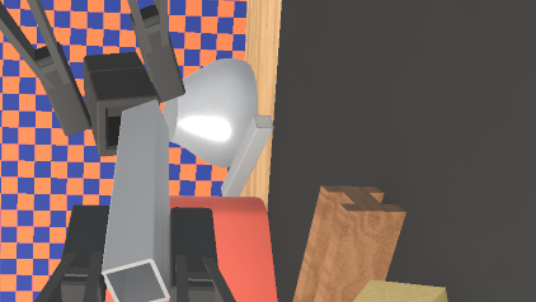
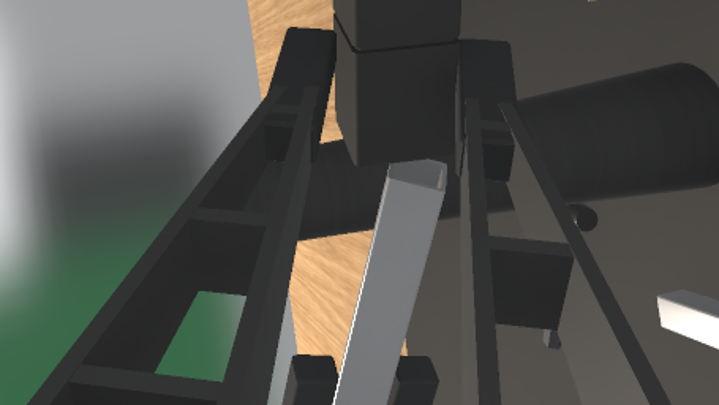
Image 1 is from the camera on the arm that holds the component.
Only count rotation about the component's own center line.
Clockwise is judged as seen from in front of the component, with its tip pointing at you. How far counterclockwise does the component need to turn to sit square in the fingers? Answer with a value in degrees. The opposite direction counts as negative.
21

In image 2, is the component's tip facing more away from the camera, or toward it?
toward

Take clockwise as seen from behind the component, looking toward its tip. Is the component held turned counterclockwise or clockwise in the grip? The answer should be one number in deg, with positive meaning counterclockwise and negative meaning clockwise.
21

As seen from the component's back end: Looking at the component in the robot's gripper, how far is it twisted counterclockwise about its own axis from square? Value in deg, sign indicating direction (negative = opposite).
21

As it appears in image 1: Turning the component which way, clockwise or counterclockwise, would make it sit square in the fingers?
clockwise
